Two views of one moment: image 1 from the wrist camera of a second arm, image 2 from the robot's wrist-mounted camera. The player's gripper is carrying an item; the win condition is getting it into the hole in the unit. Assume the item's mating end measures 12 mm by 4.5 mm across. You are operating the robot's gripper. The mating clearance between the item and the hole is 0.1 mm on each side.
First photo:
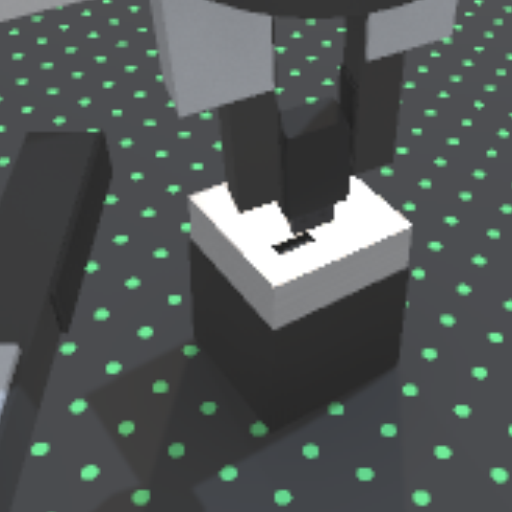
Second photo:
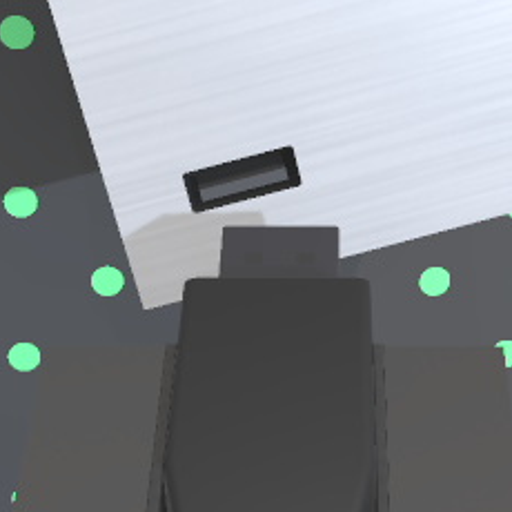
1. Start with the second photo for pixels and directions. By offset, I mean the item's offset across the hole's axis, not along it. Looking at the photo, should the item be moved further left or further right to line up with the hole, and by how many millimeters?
Further left, 2 mm

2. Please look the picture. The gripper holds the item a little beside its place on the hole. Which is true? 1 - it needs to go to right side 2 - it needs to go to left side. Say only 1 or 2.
2

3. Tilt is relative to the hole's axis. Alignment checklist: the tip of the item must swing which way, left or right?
left

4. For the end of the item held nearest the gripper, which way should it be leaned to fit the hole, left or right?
right

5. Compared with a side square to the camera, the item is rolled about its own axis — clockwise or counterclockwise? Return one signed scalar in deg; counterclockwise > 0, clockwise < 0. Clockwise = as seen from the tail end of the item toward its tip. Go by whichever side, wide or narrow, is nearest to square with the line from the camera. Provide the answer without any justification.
+3

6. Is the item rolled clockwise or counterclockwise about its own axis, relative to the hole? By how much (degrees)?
12° clockwise

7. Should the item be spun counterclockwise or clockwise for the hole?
Counterclockwise

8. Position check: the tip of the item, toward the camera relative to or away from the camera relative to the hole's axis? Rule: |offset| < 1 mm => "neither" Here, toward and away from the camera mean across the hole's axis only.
away

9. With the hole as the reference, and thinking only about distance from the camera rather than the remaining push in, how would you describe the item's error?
Further from the camera than the target

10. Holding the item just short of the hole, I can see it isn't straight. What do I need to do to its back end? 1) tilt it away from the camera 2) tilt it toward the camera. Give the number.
2

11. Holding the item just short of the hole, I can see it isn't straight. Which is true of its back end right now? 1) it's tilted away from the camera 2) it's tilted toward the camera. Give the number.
1

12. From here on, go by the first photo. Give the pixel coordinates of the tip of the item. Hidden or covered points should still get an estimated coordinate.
[310, 222]

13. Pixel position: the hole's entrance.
[294, 243]

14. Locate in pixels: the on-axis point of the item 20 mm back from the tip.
[310, 178]

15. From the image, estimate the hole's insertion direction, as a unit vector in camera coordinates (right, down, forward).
[-0.06, 0.83, 0.56]

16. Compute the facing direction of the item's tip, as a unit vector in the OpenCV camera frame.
[-0.04, 0.64, 0.77]

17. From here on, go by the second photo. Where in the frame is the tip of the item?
[281, 242]

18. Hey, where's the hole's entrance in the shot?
[242, 179]

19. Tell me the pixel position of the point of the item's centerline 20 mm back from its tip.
[276, 368]

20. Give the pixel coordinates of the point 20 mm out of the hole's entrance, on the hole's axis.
[260, 250]

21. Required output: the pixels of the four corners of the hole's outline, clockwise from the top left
[181, 173], [292, 144], [302, 185], [193, 214]

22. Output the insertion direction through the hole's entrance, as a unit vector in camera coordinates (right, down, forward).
[-0.14, -0.44, 0.89]

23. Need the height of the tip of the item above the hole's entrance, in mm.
9

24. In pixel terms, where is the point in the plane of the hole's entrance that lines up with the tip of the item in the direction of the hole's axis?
[272, 210]

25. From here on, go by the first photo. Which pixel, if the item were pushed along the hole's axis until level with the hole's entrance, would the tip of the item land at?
[309, 248]
